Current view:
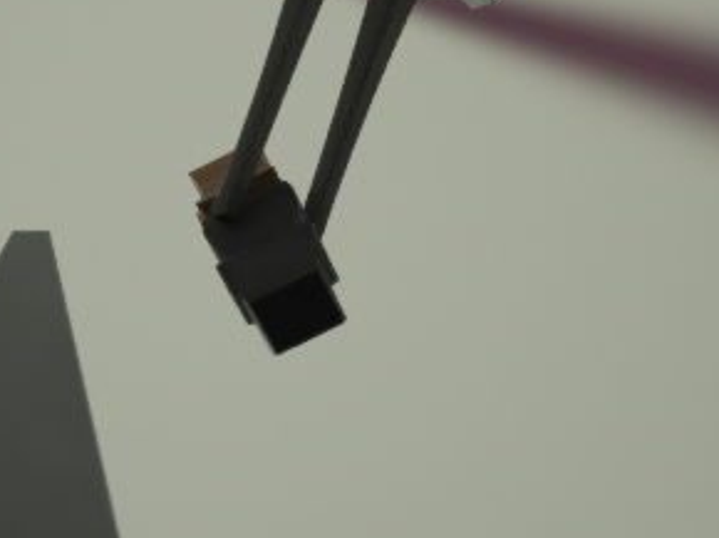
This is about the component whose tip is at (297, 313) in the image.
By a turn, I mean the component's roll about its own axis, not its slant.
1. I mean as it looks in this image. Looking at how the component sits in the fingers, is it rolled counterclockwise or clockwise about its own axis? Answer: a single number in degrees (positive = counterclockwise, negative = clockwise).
-24

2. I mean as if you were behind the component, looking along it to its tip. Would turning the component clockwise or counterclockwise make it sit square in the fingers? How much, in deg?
24° clockwise

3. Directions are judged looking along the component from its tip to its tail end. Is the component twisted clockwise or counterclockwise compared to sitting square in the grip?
clockwise

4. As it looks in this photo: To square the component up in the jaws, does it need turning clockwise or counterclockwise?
counterclockwise
